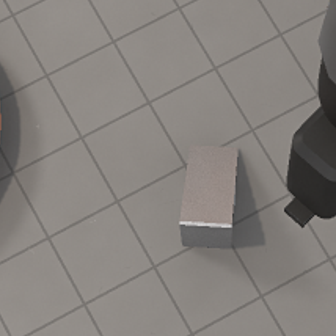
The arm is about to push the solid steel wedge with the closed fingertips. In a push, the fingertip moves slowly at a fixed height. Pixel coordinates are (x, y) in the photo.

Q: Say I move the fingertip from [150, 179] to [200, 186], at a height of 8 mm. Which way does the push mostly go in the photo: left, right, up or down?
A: right

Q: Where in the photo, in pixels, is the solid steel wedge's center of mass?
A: [209, 204]

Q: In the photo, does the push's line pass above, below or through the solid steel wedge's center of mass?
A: Above it

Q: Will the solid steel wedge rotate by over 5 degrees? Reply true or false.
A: true
